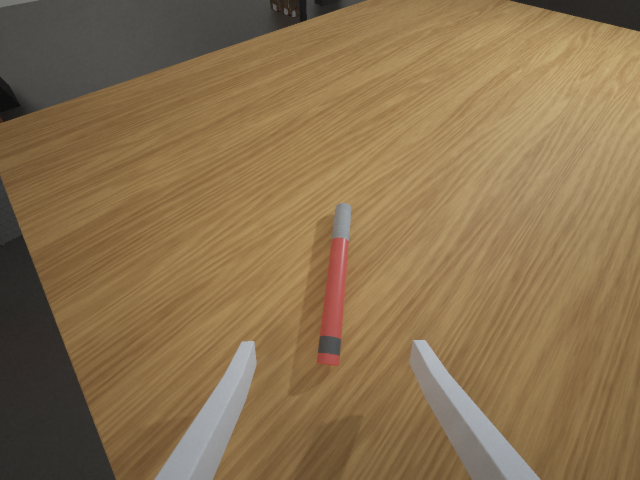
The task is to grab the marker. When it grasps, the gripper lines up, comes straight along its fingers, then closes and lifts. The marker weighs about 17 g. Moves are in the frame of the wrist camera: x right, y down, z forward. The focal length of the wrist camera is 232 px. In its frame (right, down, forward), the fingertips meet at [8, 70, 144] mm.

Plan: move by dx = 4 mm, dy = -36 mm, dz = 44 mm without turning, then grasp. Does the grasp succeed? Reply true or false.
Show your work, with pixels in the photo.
Open fingertips: [275, 282] and [395, 281]
Their height above the table: 13 mm
Way in: clear.
The fingers overlap it by 16 mm from their tips.
Width at the pads: 16 mm
Once gripped, the pads press on it about 10° from head-on.
Weight: about 17 g
Center of mass: [337, 271]
The pads can hold that.
Answer: true
